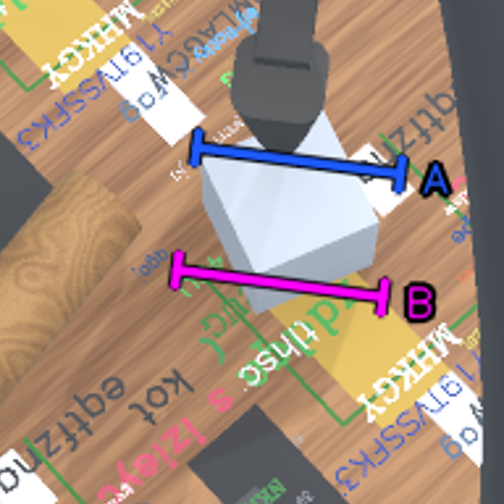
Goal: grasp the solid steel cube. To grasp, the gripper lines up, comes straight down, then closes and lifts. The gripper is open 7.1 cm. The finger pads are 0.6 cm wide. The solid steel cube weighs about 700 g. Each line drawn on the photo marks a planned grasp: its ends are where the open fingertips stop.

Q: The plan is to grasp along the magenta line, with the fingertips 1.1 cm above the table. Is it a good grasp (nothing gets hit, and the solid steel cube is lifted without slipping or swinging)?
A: No
